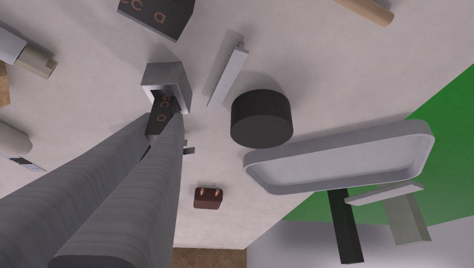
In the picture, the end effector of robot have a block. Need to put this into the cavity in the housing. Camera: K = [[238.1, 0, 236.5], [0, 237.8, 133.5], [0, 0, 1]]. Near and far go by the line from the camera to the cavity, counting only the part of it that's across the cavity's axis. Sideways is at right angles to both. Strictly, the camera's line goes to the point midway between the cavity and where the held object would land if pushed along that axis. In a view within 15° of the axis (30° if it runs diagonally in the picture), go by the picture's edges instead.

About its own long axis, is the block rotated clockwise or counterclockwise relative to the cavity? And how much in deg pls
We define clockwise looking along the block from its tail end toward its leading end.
4 degrees clockwise
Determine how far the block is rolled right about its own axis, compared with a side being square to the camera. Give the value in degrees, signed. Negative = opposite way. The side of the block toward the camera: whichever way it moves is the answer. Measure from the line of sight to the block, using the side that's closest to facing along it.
-21
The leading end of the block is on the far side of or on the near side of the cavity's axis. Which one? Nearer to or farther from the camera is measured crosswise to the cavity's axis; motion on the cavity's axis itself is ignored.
far side
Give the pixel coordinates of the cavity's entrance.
[166, 100]
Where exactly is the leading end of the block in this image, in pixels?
[168, 106]
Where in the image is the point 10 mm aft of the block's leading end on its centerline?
[165, 119]
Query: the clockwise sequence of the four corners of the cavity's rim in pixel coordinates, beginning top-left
[149, 89], [172, 89], [181, 110], [161, 111]
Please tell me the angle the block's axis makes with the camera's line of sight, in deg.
51
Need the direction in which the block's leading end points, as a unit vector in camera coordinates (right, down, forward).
[0.01, -0.83, 0.56]
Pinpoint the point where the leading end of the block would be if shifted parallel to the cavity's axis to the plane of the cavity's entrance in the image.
[169, 106]
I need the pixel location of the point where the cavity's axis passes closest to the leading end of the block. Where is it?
[166, 101]
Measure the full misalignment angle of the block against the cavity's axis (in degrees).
2
